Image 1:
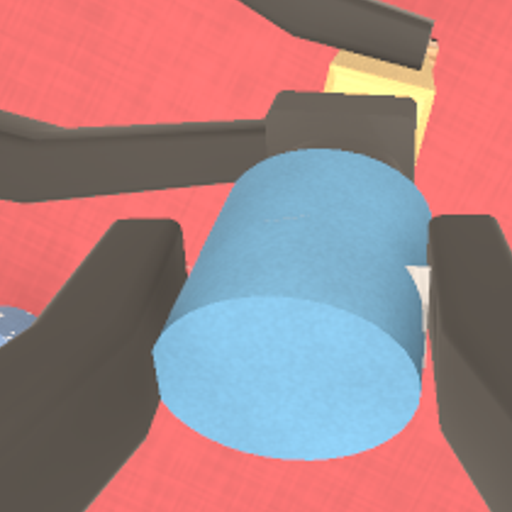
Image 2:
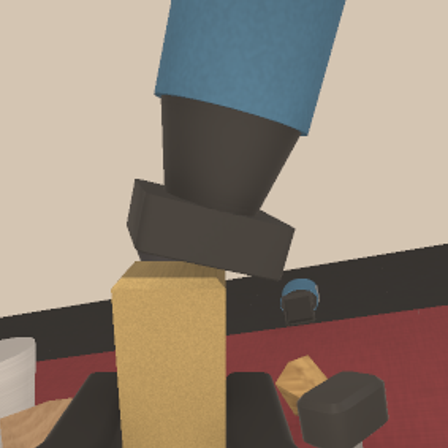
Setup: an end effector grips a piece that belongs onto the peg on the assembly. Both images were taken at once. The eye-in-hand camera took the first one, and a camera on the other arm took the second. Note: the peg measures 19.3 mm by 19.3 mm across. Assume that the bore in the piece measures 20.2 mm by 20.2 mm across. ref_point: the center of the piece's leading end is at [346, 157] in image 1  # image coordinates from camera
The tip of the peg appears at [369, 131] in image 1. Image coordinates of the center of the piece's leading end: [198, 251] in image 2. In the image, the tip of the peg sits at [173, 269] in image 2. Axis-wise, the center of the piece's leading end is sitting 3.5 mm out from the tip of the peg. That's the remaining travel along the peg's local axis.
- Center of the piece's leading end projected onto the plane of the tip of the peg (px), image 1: [347, 152]
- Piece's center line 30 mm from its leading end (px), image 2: [242, 64]
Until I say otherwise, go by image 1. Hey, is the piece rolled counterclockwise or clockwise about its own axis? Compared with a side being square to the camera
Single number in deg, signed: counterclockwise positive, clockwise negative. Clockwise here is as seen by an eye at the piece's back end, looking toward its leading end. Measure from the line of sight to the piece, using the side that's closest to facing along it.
14
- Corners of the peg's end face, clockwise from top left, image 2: [135, 261], [217, 261], [216, 278], [121, 278]
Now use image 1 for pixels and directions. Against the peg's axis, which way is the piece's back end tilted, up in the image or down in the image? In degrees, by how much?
Down, 14°
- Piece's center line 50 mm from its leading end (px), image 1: [298, 332]
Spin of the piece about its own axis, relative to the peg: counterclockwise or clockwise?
Counterclockwise
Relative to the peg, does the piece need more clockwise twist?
Yes.
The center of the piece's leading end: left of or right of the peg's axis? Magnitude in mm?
Left, 4.0 mm
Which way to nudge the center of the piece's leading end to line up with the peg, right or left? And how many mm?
Right, 4.0 mm
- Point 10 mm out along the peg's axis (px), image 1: [366, 142]
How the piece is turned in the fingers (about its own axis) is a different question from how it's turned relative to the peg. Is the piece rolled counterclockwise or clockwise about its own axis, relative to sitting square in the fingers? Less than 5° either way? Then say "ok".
ok
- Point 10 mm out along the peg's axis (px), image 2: [171, 212]
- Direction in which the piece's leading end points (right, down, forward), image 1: [0.08, -0.51, 0.86]
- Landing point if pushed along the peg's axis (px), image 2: [199, 272]
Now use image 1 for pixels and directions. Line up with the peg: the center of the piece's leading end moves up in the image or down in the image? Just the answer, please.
Up
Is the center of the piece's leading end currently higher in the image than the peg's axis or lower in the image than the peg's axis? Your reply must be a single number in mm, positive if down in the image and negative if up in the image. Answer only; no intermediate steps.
4.0
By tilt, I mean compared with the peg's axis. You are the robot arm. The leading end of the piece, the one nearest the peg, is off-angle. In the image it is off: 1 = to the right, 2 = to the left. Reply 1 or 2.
1
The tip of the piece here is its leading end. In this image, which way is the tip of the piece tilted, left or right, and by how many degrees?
Right, 3 degrees
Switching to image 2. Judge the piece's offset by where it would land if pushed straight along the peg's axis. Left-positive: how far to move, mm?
4.7 mm
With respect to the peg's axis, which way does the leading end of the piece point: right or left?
Left
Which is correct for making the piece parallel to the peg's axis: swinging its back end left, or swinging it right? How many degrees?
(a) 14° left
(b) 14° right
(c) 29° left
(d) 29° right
a
